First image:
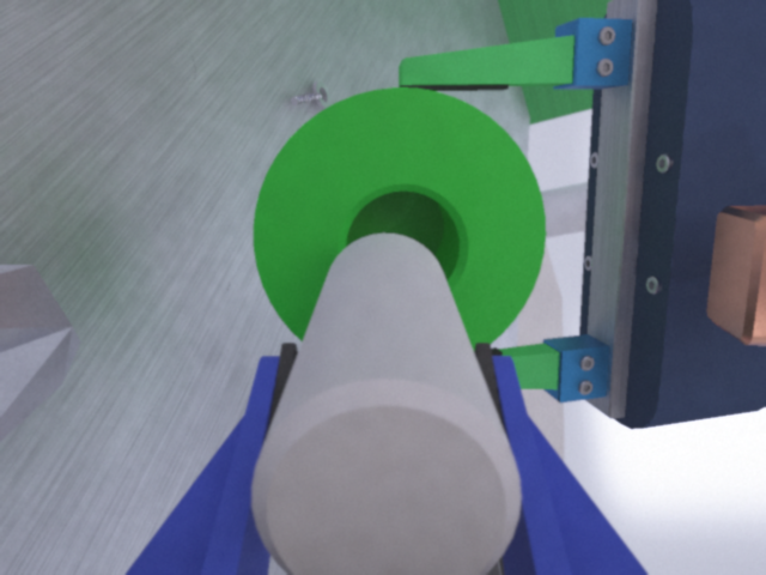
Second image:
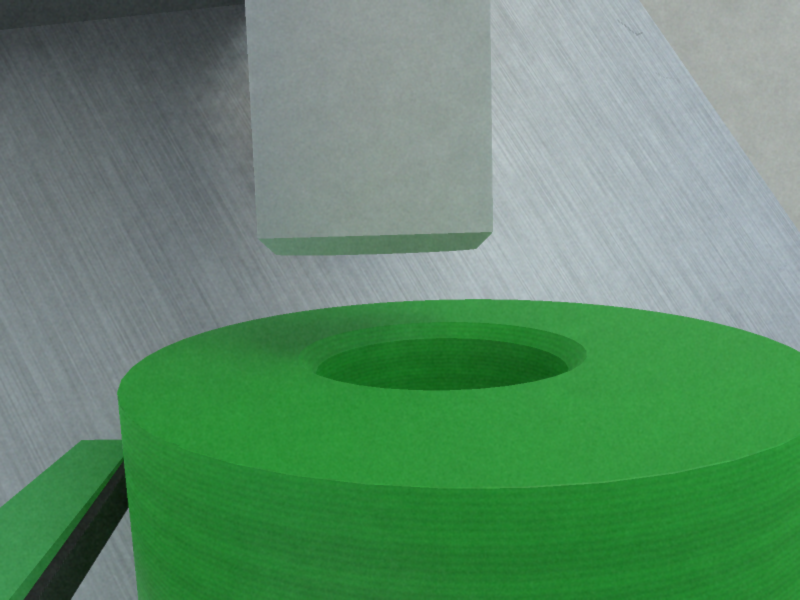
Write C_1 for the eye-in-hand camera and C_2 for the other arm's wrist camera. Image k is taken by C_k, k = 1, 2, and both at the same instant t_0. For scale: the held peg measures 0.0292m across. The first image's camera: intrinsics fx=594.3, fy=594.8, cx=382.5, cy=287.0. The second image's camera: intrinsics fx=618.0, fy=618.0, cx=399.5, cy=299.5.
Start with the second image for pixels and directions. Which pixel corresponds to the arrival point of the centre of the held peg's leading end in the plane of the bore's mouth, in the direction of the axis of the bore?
(379, 340)

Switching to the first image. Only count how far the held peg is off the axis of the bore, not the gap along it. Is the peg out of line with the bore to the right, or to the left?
left

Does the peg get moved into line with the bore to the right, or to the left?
right

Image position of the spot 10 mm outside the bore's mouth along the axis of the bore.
(406, 258)

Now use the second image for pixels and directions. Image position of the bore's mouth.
(440, 348)

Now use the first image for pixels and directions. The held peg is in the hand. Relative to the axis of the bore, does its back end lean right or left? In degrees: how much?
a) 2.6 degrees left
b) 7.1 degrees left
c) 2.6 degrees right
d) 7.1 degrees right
a

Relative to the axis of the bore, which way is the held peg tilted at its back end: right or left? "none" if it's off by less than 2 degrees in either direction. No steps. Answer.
left

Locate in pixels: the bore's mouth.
(403, 250)

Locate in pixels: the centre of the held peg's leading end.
(385, 290)

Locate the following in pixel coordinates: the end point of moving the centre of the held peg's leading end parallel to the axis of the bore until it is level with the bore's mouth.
(383, 278)

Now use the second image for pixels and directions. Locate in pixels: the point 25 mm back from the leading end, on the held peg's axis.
(369, 45)

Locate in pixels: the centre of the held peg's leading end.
(376, 251)

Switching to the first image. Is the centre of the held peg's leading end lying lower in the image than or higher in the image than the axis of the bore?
lower

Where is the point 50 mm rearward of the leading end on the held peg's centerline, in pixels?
(385, 375)

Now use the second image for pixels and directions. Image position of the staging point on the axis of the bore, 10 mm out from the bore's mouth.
(438, 265)

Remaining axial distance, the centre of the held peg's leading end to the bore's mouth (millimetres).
11.6 mm

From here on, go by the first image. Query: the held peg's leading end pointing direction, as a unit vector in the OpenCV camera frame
[0.00, -0.27, 0.96]
